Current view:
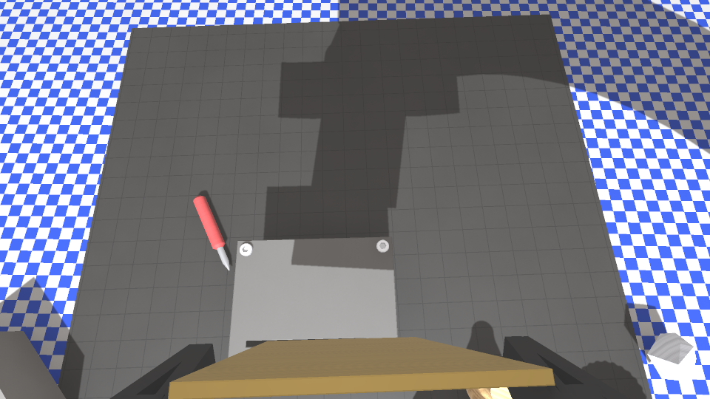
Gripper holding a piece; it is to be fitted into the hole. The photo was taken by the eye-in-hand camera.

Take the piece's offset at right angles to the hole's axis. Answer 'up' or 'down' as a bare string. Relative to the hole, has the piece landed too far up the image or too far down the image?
up

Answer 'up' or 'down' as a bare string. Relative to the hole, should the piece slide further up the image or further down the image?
down

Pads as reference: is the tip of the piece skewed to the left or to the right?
Left

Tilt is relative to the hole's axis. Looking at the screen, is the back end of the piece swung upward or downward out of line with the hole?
downward
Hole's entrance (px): [306, 342]
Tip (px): [342, 342]
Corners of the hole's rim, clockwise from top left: [246, 340], [365, 337], [366, 344], [245, 347]
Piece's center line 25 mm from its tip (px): [345, 347]
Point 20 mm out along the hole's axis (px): [300, 344]
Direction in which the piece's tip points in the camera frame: [-0.07, 0.30, 0.95]

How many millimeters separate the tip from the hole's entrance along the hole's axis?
Can't tell exactly from nearly end-on: probably 24 to 45 mm. A look from the side would help.
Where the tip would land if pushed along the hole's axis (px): [345, 339]
